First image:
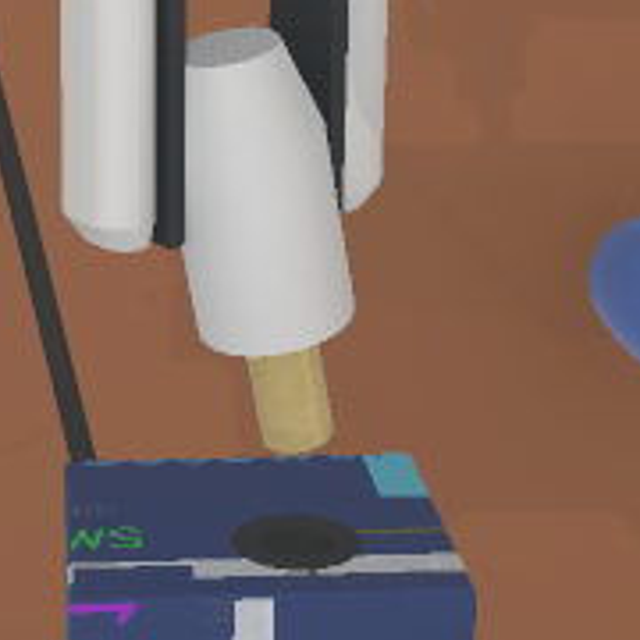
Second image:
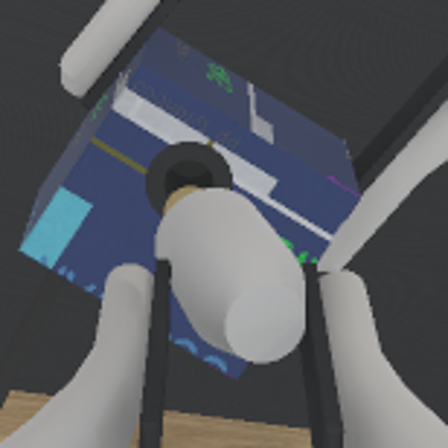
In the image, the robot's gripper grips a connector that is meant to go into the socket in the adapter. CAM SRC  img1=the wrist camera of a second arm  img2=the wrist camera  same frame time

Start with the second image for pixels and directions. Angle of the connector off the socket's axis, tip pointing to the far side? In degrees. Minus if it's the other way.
0.9
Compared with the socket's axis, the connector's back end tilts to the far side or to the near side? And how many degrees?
0.9° to the near side
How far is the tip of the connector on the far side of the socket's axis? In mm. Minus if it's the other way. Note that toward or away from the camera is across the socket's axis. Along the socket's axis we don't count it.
0
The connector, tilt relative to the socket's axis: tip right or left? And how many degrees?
13.7° left
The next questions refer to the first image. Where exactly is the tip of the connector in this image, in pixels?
[299, 443]
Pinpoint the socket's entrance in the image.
[296, 541]
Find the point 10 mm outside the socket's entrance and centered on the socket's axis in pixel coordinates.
[300, 422]
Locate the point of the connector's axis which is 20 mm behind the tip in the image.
[256, 208]
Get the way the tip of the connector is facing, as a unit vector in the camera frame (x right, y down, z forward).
[0.18, 0.89, 0.43]
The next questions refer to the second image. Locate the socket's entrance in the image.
[189, 183]
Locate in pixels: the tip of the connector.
[187, 207]
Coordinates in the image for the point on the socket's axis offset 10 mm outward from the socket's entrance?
[187, 212]
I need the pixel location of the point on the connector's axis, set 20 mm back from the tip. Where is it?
[231, 273]
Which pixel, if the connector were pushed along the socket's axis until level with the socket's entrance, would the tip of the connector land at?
[188, 184]
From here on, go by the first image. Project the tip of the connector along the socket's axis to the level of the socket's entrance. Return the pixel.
[297, 541]
